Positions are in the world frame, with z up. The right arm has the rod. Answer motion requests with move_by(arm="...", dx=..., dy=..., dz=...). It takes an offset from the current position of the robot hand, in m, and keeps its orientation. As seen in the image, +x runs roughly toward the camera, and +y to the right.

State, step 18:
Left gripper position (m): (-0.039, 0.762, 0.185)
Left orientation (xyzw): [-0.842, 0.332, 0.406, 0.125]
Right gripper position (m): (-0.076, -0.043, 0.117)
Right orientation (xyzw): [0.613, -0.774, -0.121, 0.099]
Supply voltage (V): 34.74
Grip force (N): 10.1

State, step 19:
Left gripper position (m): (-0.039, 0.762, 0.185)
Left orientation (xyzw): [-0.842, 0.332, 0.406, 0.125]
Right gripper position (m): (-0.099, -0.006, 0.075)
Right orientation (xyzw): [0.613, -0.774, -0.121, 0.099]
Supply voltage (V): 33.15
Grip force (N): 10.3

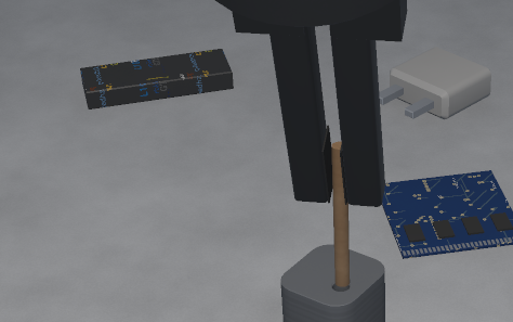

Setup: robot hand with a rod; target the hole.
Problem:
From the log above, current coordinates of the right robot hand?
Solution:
(-0.099, -0.006, 0.075)
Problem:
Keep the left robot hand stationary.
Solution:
move_by(arm="left", dx=0.000, dy=0.000, dz=0.000)
